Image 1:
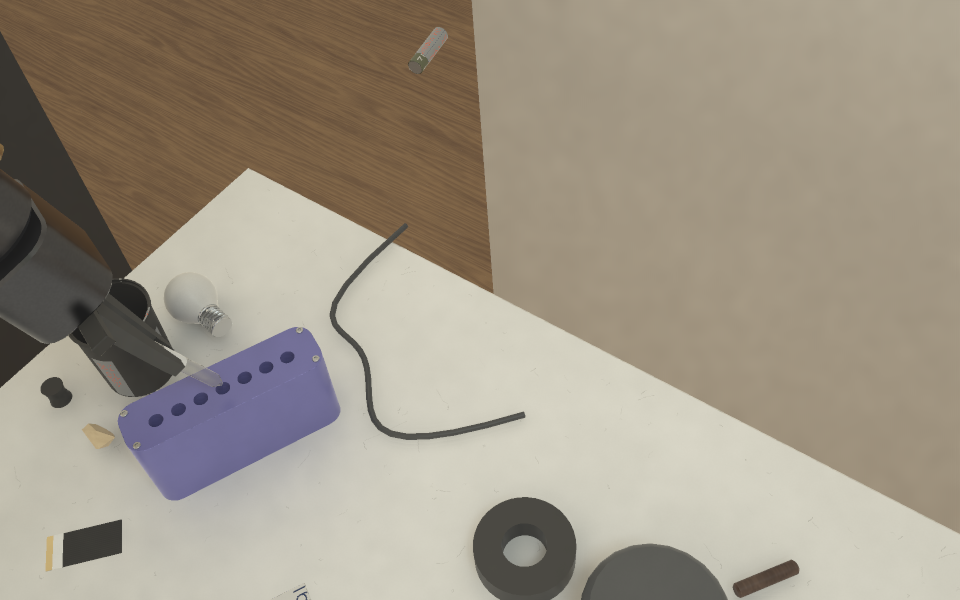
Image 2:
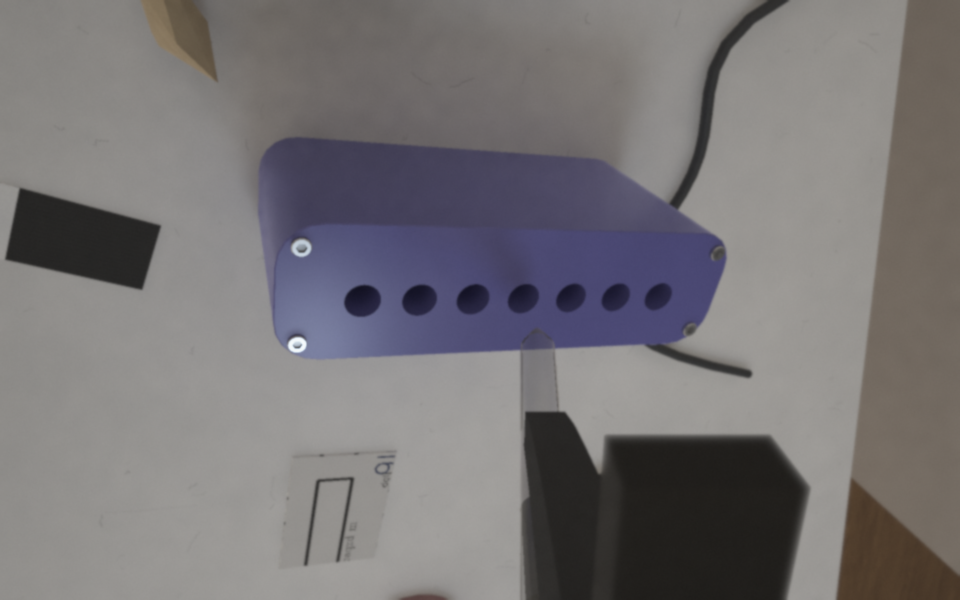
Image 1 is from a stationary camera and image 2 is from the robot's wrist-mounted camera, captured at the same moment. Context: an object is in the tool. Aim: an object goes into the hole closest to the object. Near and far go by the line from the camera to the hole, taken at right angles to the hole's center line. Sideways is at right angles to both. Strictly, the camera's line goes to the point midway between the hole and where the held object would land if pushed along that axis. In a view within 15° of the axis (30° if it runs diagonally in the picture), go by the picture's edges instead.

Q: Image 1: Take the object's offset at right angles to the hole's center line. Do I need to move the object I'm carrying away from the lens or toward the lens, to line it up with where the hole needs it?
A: I need to move it away from the lens.

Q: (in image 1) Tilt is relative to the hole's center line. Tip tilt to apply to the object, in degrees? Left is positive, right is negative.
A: +22°

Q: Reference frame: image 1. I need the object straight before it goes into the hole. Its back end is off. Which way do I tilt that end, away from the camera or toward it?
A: Away from the camera.

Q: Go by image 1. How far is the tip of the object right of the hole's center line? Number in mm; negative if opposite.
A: 0.5
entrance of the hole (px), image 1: (222, 388)
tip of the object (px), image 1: (221, 383)
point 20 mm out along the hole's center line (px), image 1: (213, 369)
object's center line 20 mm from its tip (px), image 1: (201, 373)
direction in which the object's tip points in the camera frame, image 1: [0.35, 0.37, 0.86]
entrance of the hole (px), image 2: (523, 298)
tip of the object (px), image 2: (537, 330)
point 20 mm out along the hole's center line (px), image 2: (555, 340)
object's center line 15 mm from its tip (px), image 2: (538, 366)
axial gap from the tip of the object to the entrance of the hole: 9.6 mm
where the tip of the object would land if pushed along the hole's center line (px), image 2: (522, 311)
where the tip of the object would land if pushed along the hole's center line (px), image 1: (226, 392)

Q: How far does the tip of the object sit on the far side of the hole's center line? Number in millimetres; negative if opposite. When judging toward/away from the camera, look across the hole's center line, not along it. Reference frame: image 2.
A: 3.2
